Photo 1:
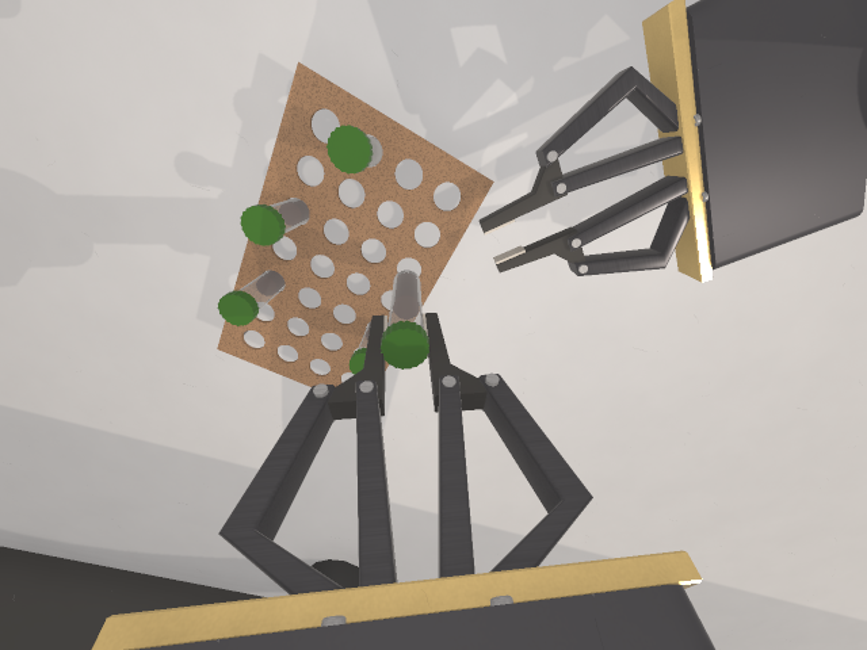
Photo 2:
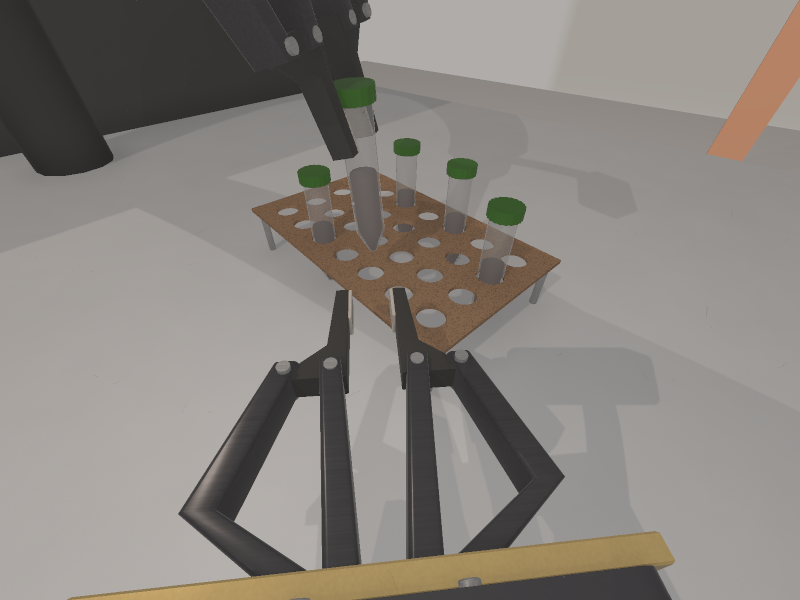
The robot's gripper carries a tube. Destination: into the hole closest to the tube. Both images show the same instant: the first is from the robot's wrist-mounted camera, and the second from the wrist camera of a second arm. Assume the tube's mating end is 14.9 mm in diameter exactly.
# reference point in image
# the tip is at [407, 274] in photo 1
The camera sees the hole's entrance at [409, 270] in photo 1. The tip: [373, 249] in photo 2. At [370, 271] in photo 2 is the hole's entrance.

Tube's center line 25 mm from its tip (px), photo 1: [406, 291]
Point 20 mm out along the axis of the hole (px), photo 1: [406, 280]
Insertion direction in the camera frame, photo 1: [0.01, -0.45, 0.89]
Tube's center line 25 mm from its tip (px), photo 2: [368, 209]
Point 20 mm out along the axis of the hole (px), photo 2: [368, 242]
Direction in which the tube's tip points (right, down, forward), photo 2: [0.05, 0.70, 0.71]
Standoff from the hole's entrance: 0.0160 m
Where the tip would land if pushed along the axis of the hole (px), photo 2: [374, 272]
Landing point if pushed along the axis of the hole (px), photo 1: [409, 266]
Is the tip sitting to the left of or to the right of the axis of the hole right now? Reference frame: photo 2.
Right
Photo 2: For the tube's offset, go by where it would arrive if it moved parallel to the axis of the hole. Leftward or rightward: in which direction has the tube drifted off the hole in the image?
Rightward
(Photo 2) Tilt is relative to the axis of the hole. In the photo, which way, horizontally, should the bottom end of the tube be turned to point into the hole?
Left
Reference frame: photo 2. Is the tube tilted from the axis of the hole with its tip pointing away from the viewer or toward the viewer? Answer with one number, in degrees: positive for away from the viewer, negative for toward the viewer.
3
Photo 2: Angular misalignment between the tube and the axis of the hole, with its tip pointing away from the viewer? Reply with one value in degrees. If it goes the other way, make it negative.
3
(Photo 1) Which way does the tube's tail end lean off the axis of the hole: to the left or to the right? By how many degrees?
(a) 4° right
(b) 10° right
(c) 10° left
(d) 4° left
a
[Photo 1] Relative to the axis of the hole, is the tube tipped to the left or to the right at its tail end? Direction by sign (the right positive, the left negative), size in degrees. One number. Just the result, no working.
4
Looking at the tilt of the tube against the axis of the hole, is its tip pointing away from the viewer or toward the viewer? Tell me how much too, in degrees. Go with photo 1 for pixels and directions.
1° toward
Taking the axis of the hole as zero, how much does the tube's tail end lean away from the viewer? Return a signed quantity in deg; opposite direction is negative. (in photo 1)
1
